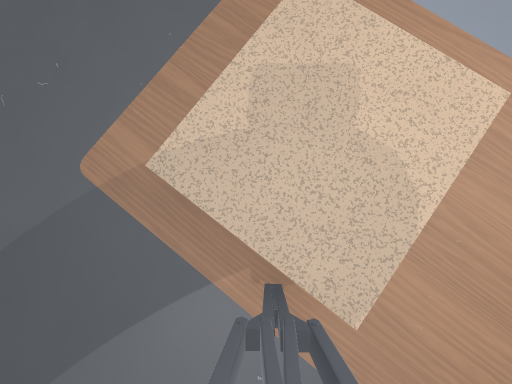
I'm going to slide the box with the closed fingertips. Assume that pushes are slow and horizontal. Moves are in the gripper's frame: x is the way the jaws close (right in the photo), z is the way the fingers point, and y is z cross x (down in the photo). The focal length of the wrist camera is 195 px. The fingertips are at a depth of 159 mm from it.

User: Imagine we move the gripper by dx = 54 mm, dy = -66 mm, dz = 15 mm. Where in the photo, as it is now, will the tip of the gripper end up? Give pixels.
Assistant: [336, 209]

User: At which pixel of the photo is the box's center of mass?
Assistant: [319, 140]

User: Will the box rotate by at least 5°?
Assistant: Yes.

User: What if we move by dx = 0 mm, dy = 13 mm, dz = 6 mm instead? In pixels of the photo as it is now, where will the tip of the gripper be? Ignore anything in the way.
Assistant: [272, 302]
